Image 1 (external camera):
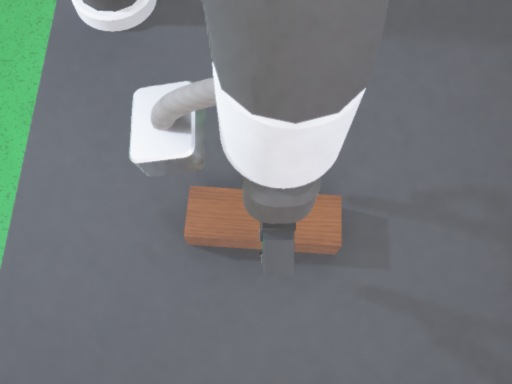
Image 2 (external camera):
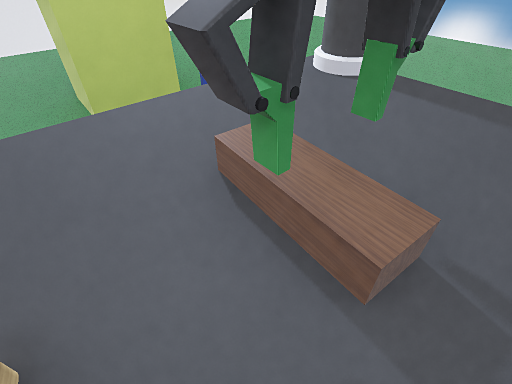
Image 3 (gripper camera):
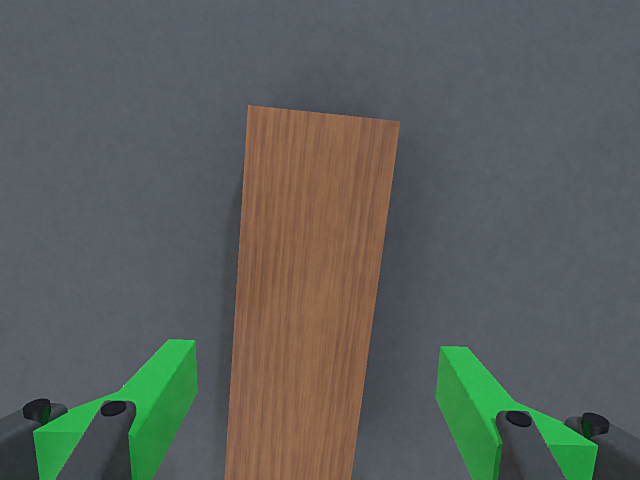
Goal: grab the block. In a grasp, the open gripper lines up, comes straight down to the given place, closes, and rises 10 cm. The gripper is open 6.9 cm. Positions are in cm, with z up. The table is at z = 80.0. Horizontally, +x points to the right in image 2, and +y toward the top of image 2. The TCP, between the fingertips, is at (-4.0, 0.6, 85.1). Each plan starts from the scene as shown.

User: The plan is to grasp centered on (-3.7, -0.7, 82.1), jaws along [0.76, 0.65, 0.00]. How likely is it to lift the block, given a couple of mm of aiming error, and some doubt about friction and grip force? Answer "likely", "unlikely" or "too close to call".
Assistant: likely

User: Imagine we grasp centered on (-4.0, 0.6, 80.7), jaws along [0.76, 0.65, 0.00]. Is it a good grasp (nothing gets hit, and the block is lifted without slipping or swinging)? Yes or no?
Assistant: Yes

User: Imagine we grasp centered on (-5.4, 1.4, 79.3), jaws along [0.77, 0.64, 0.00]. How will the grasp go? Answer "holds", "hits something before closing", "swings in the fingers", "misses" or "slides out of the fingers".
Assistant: hits something before closing

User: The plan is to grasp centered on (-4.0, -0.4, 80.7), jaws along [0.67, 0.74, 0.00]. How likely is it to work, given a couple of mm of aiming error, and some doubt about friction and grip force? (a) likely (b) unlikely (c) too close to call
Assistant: a

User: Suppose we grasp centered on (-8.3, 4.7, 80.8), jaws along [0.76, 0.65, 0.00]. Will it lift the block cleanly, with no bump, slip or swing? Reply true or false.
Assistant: true

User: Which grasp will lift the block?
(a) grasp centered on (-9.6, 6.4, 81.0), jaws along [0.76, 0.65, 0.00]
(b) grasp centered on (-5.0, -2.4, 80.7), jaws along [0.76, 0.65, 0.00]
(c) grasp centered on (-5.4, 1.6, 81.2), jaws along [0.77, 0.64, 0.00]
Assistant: (c)

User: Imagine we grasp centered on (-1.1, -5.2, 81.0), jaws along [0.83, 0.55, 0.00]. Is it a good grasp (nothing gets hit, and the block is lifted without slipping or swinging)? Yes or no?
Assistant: Yes
